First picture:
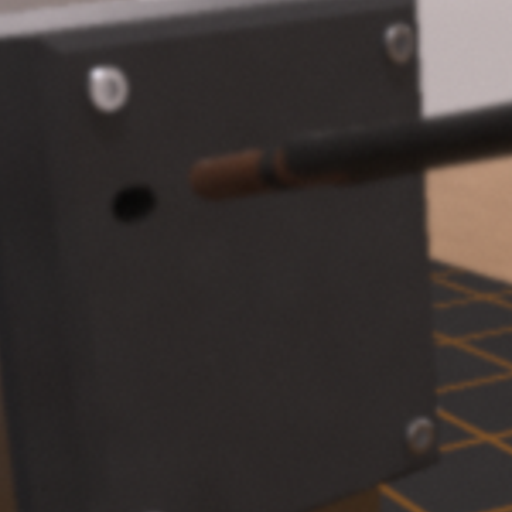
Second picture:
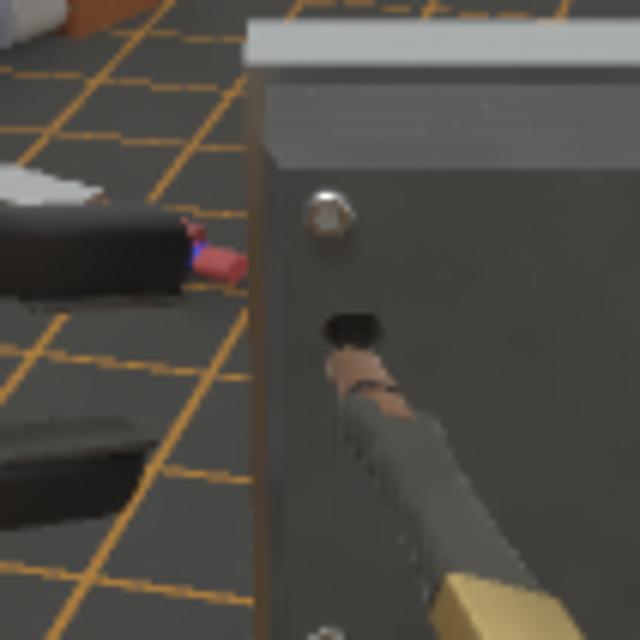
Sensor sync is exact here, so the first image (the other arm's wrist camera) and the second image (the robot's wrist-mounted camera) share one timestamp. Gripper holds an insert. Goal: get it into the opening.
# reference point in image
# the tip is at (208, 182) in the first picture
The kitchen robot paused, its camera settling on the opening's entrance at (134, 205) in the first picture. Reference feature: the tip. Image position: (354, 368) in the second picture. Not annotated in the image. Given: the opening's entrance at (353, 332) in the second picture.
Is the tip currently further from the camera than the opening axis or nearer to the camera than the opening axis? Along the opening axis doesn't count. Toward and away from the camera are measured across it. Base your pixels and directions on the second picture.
Nearer
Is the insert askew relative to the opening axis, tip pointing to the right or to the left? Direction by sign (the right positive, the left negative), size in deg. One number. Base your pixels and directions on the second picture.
-10
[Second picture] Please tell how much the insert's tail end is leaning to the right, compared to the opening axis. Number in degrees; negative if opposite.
10
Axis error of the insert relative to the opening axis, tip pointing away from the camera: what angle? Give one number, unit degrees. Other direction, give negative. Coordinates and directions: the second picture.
10
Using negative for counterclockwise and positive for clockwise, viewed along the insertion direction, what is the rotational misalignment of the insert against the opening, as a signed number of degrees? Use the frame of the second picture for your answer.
+20°
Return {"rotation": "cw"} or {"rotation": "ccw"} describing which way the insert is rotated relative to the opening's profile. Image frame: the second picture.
{"rotation": "cw"}
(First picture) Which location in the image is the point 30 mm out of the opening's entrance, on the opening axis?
(346, 243)
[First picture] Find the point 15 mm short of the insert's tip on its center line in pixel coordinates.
(341, 159)
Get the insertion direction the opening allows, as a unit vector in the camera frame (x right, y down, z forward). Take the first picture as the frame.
[-0.52, -0.13, 0.85]
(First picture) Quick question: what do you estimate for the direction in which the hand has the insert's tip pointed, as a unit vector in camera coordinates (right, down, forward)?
[-0.63, 0.07, 0.77]
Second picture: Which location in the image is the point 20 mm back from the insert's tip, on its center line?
(405, 456)
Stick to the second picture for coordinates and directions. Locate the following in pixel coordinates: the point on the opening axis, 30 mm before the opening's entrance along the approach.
(357, 519)
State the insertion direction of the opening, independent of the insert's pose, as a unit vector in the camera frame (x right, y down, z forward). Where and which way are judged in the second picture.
[0.02, -0.53, 0.85]
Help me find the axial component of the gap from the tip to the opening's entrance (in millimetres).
13
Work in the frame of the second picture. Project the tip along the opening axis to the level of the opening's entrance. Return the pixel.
(353, 297)
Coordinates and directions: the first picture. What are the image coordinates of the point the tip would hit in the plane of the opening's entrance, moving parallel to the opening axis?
(130, 171)
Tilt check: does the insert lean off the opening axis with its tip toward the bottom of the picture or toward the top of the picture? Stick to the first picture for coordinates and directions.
Down
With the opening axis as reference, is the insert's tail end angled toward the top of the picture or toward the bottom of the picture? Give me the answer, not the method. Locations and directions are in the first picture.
Up
